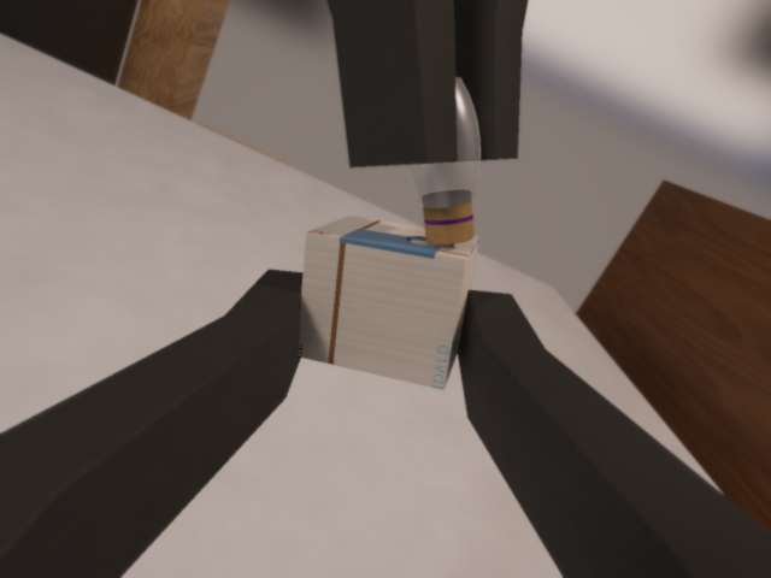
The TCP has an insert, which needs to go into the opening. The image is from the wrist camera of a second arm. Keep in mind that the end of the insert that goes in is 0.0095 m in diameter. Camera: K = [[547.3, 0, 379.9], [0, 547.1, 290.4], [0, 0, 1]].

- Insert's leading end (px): (450, 239)
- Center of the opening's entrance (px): (430, 241)
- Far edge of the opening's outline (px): (431, 237)
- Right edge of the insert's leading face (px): (473, 237)
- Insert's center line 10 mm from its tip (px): (446, 188)
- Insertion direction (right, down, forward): [-0.12, 0.95, 0.28]
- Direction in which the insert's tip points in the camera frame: [0.12, 0.95, 0.30]
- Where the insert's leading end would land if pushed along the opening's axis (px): (448, 246)
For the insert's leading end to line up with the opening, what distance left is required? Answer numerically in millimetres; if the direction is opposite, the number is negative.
+3.9
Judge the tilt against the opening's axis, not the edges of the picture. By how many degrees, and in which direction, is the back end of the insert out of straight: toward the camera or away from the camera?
2°, toward the camera
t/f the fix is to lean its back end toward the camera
false
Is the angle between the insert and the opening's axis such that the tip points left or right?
Right
